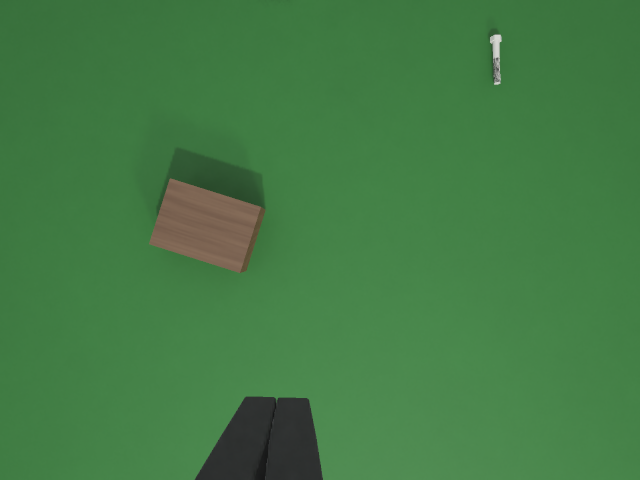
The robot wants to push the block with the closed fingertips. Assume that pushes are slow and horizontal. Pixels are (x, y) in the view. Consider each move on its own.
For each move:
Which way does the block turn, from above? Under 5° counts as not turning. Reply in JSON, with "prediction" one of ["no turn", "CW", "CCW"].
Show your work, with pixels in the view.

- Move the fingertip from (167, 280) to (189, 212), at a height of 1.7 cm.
Center of mass: (209, 226)
Looking along the push, its line passes 1.2 cm left of the center of mass.
Pushing on the left turns it clockwise.
Answer: {"prediction": "CW"}

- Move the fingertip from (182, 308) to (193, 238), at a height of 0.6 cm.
Center of mass: (209, 226)
Looking along the push, its line passes 0.9 cm left of the center of mass.
Pushing on the left turns it clockwise.
Answer: {"prediction": "CW"}
